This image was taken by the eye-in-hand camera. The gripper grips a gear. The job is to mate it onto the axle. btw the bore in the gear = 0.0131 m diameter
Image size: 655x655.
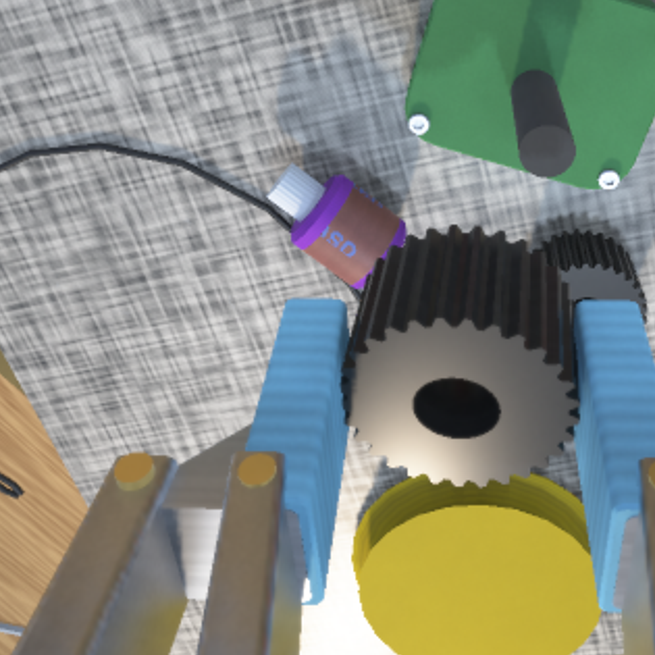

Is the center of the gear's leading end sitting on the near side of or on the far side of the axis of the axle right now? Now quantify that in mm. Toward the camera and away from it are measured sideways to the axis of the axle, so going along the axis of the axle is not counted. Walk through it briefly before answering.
Leading end at (467, 310), axle at (547, 151)
Gap along the axis ≈ 51.5 mm
Pushed straight on, it lands at (468, 183)
Its miss has a component of 23.6 px to the far side
Scale that way ≈ 4.1 px/mm
Offset = 23.6 / 4.1 = 5.8 mm
Answer: 5.8 mm to the far side

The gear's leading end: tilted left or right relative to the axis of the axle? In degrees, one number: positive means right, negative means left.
5

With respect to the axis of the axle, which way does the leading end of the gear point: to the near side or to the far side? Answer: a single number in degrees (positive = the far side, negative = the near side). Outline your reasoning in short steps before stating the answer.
Leading end at (467, 310)
20 mm back along its center line: (457, 402)
If it were straight, that would be at (466, 386)
The difference has a component of 16.7 px to the far side
At about 5.53 px/mm, that's 16.7 / 5.53 = 3.0 mm
Its rear end leans asin(3.0 / 20) = 9° that way, so its leading end points to the near side
Answer: -9

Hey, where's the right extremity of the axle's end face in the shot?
(575, 149)

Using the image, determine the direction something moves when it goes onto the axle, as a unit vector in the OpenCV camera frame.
[0.05, -0.39, 0.92]

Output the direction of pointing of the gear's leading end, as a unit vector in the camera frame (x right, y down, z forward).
[0.12, -0.53, 0.84]
